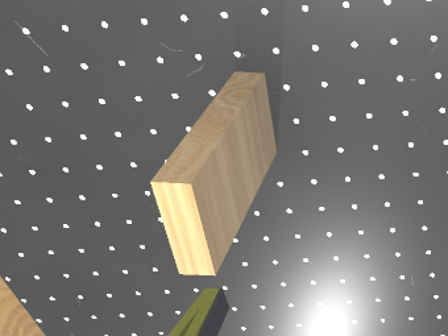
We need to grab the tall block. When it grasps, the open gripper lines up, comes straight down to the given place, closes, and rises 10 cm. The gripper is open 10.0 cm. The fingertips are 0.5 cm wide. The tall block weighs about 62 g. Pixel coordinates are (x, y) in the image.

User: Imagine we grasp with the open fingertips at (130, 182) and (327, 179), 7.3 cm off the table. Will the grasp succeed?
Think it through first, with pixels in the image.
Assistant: Way in: clear.
The fingers overlap it by 4.0 cm from their tips.
Width at the pads: 1.8 cm
Once gripped, the pads press on it head-on.
Weight: about 62 g
Center of mass: (226, 164), 0.0 cm horizontally from the middle of where it's gripped
The pads can hold that.
Answer: Yes.
